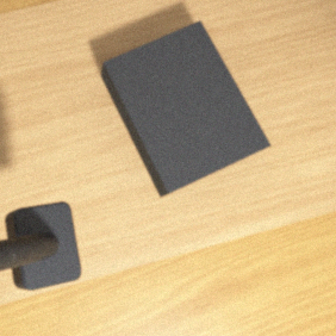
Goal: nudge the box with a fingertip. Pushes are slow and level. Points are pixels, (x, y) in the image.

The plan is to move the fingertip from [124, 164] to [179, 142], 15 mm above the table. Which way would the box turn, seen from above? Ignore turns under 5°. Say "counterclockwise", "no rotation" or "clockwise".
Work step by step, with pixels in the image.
In the image, it goes mostly right.
The center of mass is at [180, 108].
The push's line passes below the center of mass.
Pushing right, below the center of mass, turns it counterclockwise.
Answer: counterclockwise
